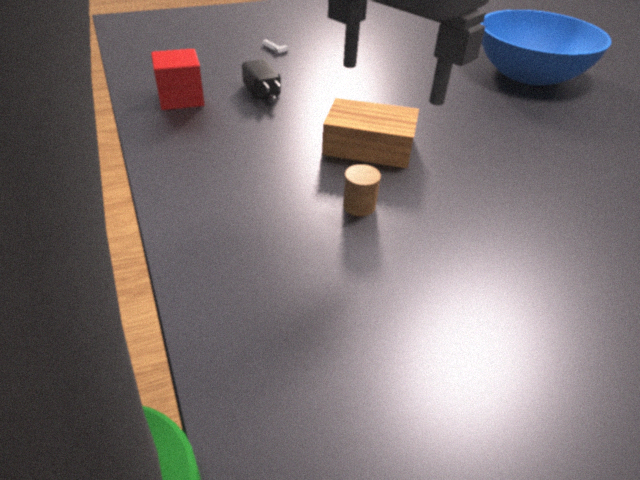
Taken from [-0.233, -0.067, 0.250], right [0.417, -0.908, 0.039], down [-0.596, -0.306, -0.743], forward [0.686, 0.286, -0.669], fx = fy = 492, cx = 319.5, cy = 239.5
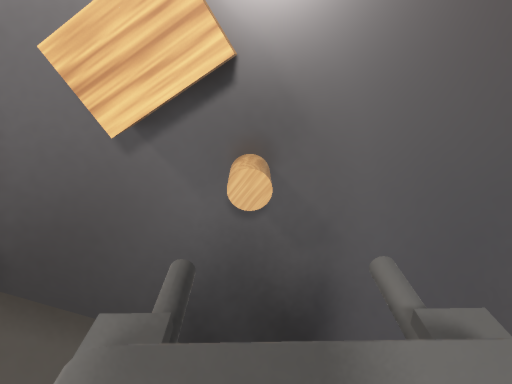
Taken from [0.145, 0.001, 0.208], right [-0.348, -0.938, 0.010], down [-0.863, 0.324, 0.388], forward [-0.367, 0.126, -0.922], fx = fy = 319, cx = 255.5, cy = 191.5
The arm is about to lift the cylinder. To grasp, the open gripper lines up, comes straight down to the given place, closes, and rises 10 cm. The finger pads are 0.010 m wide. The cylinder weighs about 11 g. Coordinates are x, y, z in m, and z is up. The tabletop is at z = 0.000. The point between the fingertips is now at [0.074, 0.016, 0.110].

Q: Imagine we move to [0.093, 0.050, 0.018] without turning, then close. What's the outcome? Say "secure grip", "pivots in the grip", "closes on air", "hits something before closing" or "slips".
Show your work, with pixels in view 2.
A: Open fingertips: [157, 172] and [259, 171]
Their height above the table: 0.018 m
Way in: a finger hits the cylinder at [261, 180].
Answer: hits something before closing

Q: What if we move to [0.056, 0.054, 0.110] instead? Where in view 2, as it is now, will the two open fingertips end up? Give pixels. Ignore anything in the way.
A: [127, 331] and [285, 328]

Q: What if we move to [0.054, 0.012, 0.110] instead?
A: [227, 305] and [390, 303]
